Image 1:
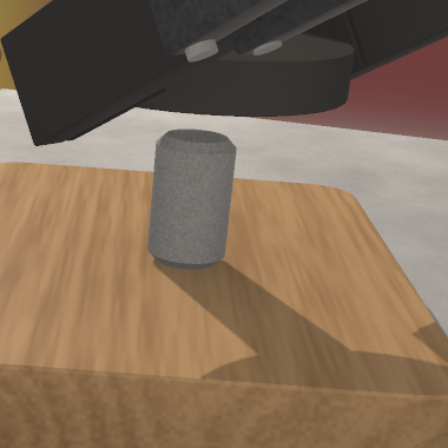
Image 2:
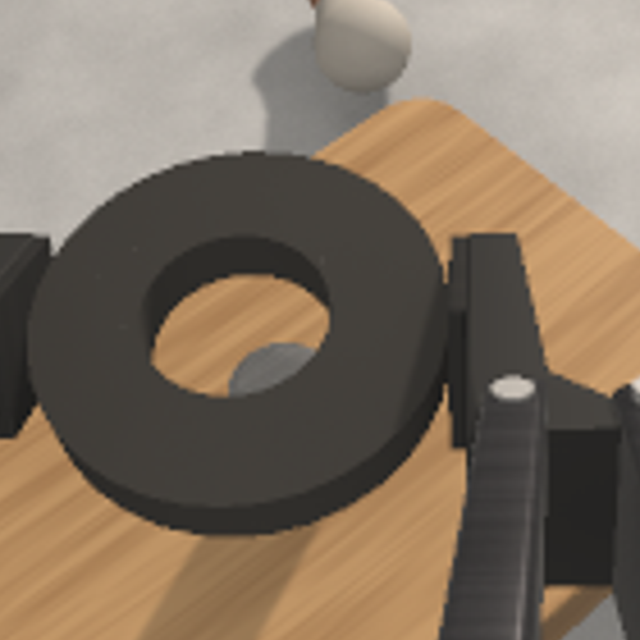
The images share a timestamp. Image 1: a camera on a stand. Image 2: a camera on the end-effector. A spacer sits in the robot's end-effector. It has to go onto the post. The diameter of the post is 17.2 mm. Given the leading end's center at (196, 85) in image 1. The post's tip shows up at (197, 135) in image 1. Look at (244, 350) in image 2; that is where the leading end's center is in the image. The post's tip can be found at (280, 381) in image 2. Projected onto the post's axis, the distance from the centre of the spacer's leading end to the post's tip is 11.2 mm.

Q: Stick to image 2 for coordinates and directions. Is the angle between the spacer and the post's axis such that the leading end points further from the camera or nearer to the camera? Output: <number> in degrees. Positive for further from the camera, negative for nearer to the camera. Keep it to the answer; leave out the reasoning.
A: 0
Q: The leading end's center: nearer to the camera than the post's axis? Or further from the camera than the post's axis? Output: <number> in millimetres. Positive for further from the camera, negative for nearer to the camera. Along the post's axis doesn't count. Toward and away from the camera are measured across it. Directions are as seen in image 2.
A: -0.4
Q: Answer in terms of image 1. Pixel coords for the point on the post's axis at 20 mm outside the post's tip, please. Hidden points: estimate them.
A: (206, 39)
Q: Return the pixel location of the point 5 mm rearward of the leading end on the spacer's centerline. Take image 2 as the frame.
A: (239, 331)
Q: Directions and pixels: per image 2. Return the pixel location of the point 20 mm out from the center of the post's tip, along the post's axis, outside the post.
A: (262, 307)
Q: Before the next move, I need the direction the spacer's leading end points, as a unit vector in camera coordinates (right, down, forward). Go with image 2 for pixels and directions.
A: [0.02, 0.68, 0.74]
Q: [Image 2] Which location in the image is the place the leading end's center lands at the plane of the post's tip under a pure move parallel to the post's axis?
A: (254, 389)
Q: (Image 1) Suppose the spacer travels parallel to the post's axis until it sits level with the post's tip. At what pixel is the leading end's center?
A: (191, 139)
